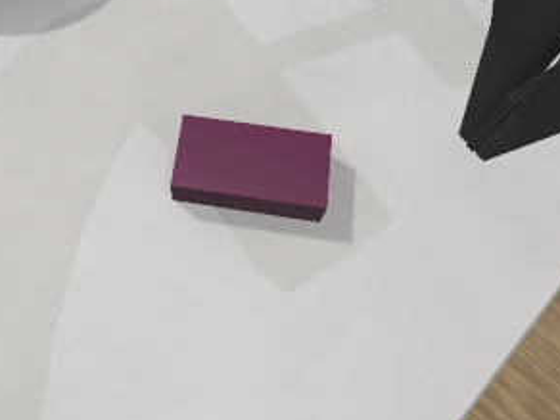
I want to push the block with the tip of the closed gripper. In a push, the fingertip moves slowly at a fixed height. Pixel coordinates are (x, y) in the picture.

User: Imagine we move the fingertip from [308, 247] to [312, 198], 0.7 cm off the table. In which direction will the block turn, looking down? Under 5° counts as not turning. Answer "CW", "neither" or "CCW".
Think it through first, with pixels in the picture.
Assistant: In the picture, it goes mostly up.
The center of mass is at [250, 168].
The push's line passes right of the center of mass.
Pushing up, right of the center of mass, turns it counterclockwise.
Answer: CCW
